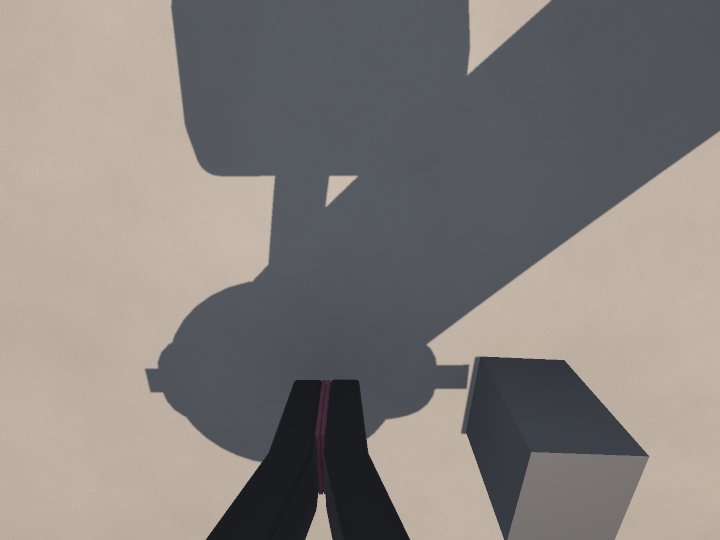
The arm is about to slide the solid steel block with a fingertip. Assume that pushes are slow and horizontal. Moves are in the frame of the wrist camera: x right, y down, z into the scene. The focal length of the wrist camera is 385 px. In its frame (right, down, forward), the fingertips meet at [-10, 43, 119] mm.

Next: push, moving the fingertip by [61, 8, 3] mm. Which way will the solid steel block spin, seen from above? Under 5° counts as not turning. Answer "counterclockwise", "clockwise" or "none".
none
